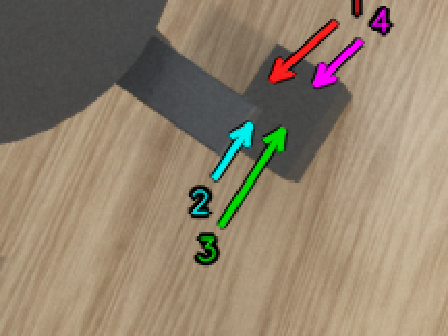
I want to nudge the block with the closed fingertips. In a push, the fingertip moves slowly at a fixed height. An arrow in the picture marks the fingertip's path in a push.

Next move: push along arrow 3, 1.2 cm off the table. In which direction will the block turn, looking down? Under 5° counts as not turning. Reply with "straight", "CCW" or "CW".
straight
